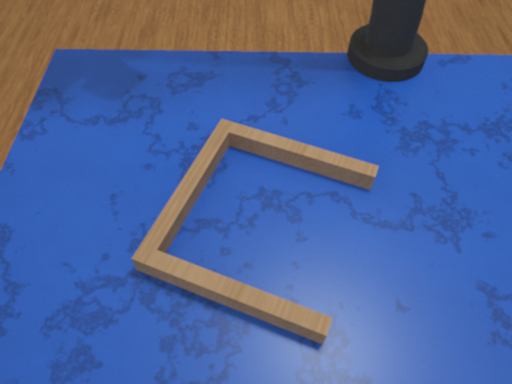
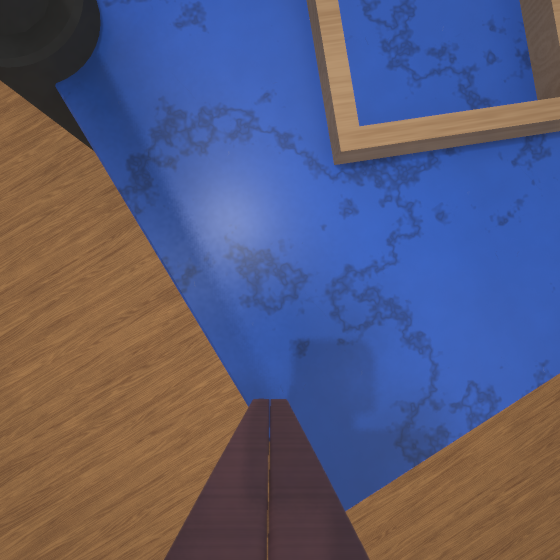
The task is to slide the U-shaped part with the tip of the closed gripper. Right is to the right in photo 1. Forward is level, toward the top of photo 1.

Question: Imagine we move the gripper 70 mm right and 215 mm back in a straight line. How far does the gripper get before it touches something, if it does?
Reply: All the way
